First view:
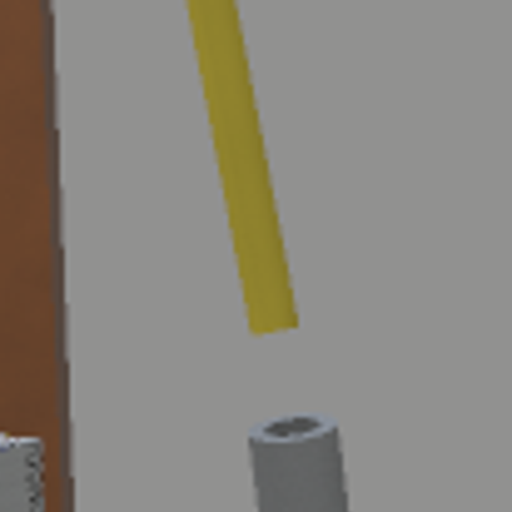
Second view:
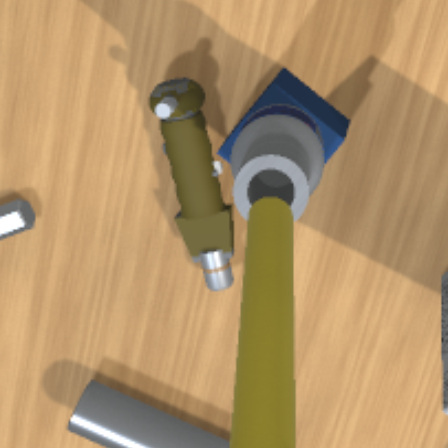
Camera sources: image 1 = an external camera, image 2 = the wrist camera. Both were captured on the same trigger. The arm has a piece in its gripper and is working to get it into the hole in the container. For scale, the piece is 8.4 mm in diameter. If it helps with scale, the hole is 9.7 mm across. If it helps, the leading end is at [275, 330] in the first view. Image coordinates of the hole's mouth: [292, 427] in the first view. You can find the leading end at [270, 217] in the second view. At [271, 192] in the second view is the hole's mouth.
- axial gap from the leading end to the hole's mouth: 17 mm
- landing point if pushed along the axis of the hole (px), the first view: [287, 426]
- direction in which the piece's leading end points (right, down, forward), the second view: [-0.03, -0.41, 0.91]
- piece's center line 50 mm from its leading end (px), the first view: [218, 41]
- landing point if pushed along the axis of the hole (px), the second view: [274, 198]
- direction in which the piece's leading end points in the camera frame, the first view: [0.19, 0.98, -0.02]

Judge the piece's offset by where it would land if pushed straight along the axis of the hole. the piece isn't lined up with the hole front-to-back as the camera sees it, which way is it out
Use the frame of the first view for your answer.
back, away from the camera
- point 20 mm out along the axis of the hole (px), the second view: [266, 214]

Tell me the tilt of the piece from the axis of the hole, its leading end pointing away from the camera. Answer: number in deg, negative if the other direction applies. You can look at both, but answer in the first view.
-13

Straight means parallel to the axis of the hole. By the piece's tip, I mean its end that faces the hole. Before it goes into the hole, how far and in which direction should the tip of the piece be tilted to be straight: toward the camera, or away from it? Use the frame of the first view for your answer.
13° away from the camera
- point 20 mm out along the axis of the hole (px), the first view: [277, 314]

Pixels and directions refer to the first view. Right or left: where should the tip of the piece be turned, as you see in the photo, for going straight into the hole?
left

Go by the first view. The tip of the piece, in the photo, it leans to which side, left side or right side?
right
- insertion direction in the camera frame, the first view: [0.11, 0.97, 0.19]
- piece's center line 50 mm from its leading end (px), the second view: [265, 373]

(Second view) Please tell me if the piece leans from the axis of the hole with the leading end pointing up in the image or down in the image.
up

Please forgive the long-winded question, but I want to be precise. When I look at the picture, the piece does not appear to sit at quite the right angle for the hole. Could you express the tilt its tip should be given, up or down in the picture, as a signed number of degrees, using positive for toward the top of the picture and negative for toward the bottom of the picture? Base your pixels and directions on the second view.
-13°

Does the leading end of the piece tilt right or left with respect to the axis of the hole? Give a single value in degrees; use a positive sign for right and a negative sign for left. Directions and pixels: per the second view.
-1

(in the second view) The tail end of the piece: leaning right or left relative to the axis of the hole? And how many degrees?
right, 1 degree

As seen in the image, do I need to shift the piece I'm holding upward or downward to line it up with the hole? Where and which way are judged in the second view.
upward

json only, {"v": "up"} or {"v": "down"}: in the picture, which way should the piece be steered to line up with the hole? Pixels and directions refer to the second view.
{"v": "up"}
